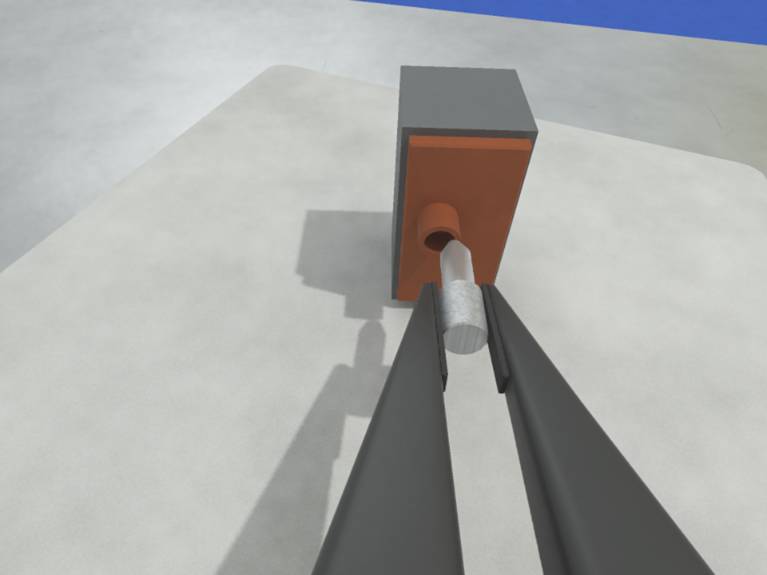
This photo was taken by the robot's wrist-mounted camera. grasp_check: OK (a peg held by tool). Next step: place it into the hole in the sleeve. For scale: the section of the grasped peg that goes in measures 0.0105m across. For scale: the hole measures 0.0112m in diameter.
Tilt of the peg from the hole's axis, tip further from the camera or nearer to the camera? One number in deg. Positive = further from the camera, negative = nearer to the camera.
+6.4
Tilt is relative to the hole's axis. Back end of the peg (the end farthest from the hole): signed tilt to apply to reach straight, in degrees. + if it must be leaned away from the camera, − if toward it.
6.4°
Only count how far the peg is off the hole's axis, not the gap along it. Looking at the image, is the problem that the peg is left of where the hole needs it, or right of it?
It's right of it.
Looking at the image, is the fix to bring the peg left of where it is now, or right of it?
The fix is to bring it left.
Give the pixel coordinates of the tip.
[454, 245]
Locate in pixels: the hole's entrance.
[439, 242]
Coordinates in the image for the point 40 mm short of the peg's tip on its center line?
[463, 327]
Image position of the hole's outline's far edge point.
[441, 253]
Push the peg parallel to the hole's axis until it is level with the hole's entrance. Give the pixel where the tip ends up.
[453, 242]
